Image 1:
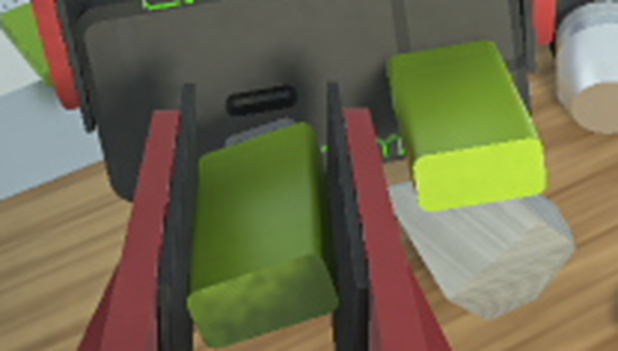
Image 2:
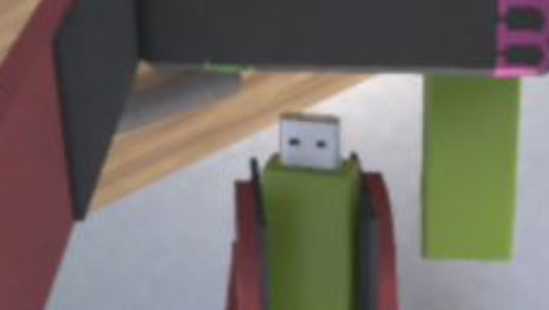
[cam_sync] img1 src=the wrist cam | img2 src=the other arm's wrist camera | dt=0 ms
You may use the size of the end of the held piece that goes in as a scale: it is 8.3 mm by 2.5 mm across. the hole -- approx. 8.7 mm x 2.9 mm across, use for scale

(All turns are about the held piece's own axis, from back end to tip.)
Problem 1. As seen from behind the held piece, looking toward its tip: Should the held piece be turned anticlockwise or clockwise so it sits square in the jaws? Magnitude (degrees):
20° clockwise
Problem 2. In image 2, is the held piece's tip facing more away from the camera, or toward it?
toward
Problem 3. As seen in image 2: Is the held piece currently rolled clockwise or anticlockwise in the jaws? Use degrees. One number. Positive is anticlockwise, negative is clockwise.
-20
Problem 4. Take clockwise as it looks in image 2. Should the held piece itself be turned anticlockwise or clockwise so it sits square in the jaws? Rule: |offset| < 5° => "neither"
anticlockwise
